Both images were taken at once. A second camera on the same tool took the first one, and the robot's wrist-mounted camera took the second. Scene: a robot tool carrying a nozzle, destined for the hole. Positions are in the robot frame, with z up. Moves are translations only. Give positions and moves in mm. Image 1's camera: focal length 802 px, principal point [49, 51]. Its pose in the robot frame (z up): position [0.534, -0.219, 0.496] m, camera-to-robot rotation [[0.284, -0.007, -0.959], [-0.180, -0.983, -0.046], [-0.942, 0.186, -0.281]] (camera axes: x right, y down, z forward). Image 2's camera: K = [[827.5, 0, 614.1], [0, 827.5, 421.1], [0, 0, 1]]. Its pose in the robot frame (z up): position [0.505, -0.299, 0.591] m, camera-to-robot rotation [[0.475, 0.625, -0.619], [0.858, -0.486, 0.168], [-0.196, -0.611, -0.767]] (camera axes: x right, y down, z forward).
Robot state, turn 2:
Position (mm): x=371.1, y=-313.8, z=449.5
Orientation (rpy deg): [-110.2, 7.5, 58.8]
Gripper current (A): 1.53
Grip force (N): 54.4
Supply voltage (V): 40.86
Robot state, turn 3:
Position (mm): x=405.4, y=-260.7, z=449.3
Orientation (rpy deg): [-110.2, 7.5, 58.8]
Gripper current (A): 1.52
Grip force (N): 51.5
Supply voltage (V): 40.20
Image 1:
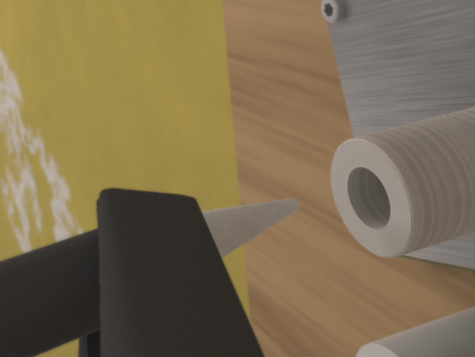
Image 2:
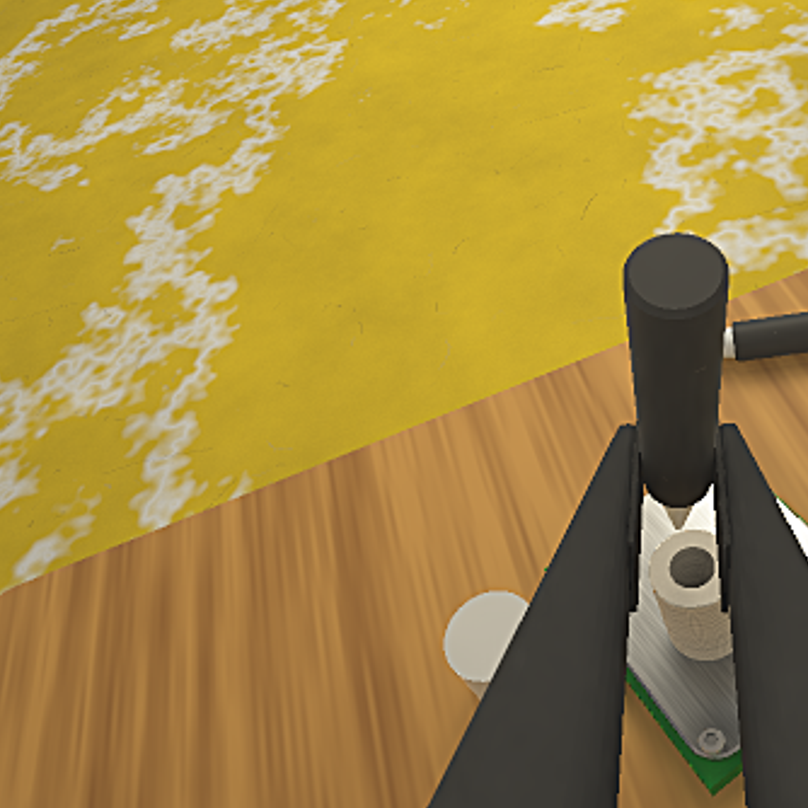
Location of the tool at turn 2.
x=371.1, y=-313.8, z=449.5
